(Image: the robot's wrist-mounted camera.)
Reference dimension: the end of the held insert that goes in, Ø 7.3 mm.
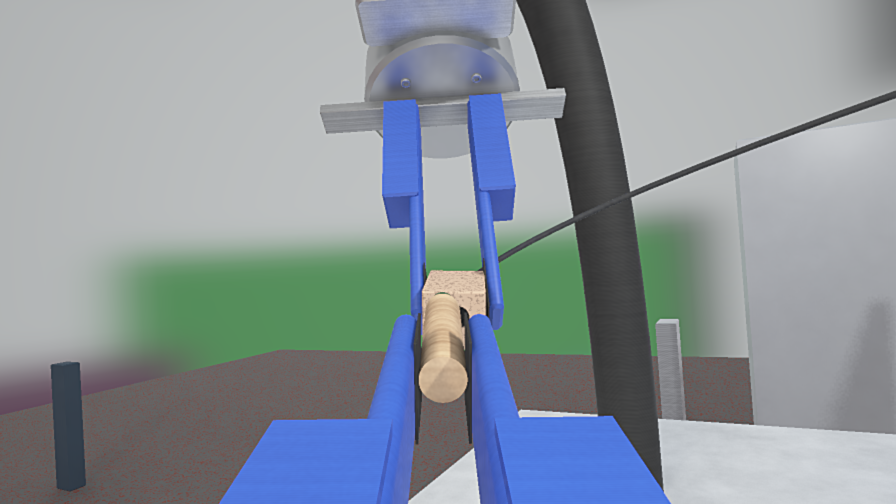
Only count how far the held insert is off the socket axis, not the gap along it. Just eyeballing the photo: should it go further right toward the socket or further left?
It should go further right.
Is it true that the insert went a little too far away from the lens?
No
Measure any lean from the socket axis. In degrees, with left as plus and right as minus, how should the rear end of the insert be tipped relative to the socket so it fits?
+4°
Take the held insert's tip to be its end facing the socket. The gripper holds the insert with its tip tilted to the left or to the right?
The tip is tilted to the left.
